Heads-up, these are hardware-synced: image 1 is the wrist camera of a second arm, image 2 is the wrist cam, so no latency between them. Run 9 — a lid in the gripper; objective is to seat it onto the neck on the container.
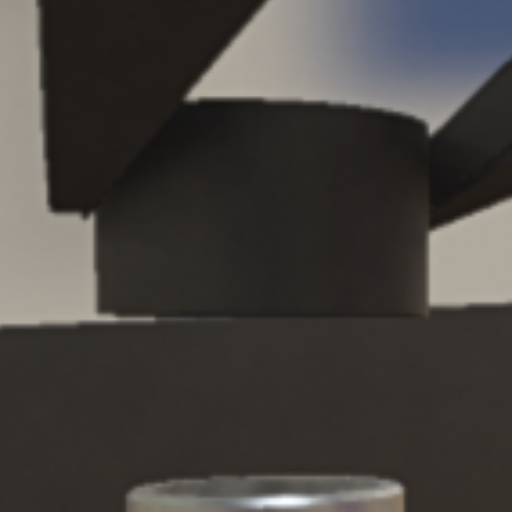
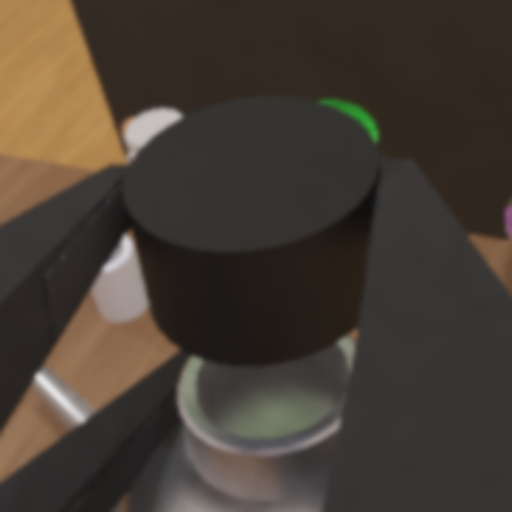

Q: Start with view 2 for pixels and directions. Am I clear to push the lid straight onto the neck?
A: No. Move the lid 1.3 mm left and 1.7 mm towards the camera. Then guide it straight on.
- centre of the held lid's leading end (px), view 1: (266, 316)
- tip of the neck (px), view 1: (267, 486)
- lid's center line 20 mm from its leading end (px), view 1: (264, 131)
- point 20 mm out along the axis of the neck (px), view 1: (265, 300)
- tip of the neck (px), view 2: (272, 376)
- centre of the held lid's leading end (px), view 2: (268, 276)
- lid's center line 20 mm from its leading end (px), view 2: (252, 169)
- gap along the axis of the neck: 18.4 mm
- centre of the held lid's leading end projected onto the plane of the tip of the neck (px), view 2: (279, 366)
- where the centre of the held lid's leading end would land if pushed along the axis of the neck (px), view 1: (268, 484)
